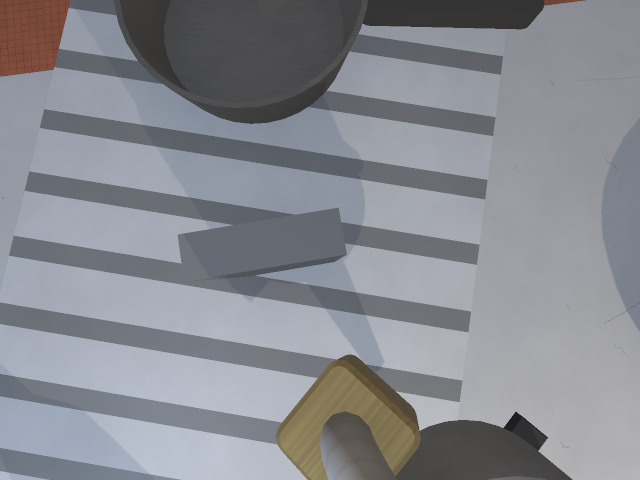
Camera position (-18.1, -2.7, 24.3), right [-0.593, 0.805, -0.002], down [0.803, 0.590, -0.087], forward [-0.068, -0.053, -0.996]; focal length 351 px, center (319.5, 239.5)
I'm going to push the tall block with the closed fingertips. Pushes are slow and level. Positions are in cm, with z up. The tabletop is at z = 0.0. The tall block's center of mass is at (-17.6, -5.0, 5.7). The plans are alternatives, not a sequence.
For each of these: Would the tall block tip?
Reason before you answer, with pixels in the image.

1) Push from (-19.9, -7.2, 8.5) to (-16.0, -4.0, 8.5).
Center of mass: (279, 252)
Path: (266, 180) to (269, 291)
The push is 8.5 cm up, and the edge of the base is 1.0 cm past the center of mass.
Tipping takes table friction over about 0.1, and most tables have more.
Answer: Yes.

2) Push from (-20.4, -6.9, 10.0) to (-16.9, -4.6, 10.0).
Center of mass: (279, 252)
Path: (273, 166) to (266, 266)
The push is 10.0 cm up, and the edge of the base is 0.9 cm past the center of mass.
Tipping takes table friction over about 0.1, and most tables have more.
Answer: Yes.
